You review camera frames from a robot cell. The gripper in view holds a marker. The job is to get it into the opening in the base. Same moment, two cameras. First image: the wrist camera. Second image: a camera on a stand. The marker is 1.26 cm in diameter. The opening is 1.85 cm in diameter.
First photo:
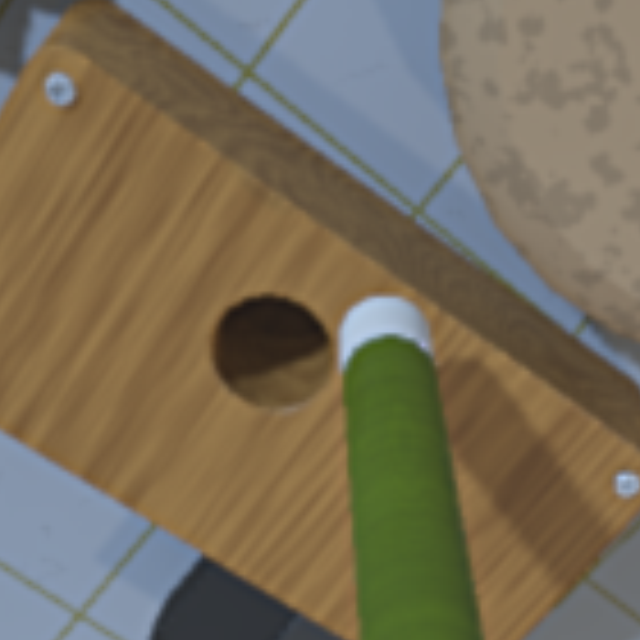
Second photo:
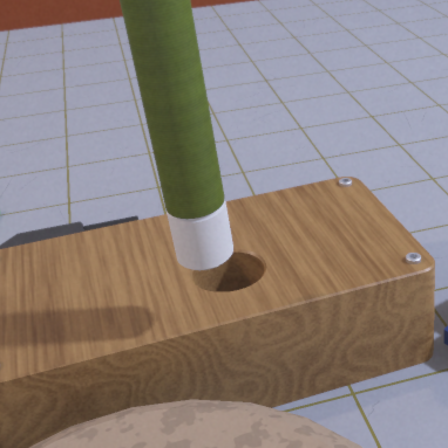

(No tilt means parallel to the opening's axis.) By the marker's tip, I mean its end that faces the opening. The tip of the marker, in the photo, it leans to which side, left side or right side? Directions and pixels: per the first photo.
left
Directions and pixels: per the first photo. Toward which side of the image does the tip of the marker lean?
Left
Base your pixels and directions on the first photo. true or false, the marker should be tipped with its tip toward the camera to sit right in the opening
true
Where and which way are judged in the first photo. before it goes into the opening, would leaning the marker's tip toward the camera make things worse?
no
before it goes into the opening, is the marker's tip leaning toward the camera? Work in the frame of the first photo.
no
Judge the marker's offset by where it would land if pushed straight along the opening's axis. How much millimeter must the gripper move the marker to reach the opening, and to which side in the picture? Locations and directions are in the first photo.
16 mm to the left
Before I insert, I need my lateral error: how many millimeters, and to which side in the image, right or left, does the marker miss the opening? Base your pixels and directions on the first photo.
16 mm, right
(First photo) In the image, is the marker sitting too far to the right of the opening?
Yes
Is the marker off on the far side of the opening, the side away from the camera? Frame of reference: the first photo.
No
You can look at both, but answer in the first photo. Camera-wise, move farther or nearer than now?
Farther
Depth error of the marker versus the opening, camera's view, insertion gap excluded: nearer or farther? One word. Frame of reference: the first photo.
nearer
